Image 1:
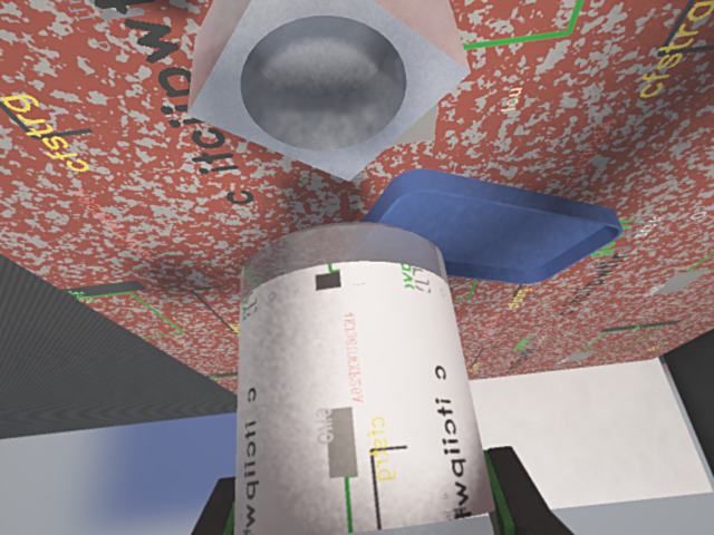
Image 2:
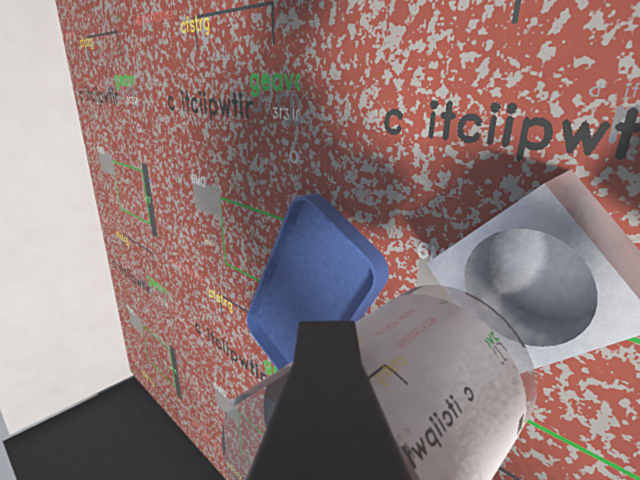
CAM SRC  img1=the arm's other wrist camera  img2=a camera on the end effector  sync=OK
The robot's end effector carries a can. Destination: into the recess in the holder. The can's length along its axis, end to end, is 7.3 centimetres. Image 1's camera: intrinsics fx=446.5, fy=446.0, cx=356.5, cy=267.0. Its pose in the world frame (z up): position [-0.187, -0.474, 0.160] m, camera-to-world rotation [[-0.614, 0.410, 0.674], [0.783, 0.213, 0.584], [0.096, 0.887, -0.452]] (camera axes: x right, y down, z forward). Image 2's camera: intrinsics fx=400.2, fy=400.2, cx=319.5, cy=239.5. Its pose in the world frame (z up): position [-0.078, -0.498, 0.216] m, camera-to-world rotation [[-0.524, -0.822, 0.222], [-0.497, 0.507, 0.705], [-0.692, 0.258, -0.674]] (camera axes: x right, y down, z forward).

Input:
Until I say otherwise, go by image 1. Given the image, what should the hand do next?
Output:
It's lined up and straight, so push it straight in.
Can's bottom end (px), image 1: x=342, y=272
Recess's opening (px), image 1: x=324, y=94
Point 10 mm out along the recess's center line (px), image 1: x=326, y=115
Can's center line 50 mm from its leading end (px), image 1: x=361, y=477
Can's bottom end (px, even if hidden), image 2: x=452, y=358
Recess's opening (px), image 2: x=523, y=288
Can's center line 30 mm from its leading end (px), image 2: x=402, y=407
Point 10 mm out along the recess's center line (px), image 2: x=515, y=296
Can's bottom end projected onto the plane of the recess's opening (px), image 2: x=522, y=289
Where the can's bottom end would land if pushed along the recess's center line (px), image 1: x=326, y=94
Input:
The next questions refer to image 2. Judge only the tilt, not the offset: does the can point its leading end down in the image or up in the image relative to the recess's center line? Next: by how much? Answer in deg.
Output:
0°
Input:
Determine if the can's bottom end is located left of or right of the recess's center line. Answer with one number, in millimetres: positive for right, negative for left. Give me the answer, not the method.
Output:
-0.2
